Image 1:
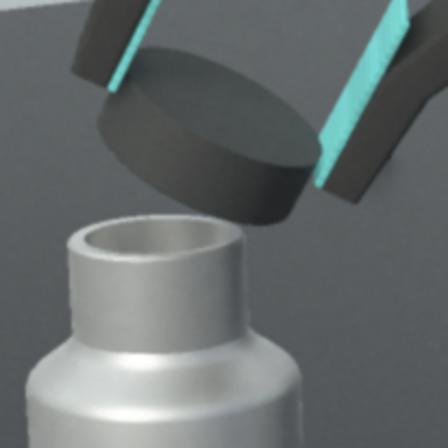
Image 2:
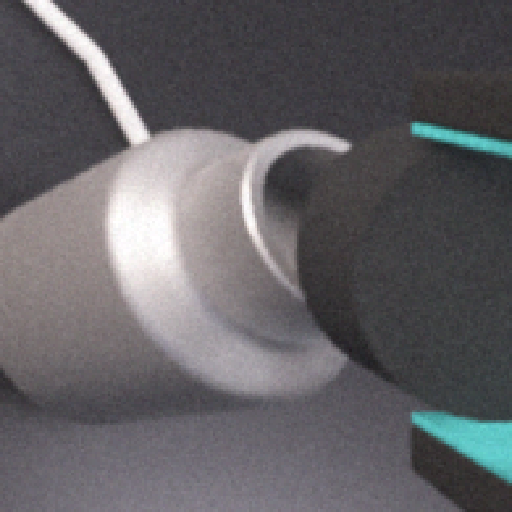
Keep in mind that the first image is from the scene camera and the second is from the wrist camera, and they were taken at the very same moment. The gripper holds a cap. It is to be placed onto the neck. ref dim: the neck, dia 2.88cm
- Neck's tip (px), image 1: (156, 235)
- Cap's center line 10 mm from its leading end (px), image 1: (220, 113)
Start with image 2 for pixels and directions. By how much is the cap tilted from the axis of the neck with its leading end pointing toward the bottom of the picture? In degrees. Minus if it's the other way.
-25
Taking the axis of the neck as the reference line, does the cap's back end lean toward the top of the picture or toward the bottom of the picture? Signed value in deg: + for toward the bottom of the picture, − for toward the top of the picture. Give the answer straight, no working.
25
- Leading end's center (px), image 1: (193, 164)
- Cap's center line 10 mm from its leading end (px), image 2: (486, 276)
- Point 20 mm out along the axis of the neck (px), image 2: (454, 185)
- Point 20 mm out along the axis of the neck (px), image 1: (150, 114)
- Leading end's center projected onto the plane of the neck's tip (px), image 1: (196, 232)
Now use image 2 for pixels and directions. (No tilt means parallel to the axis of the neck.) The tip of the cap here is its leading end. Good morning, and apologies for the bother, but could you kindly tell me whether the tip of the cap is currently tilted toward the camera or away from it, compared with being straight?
Away
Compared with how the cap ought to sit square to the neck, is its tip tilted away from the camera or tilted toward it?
Away from the camera
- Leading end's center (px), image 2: (425, 252)
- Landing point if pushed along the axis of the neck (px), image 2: (360, 269)
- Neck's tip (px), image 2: (338, 223)
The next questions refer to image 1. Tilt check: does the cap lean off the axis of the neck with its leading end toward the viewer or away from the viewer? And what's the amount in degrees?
Away, 12 degrees
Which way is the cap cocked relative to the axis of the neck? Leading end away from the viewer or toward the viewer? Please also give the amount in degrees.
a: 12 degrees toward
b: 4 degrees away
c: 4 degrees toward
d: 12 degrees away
d
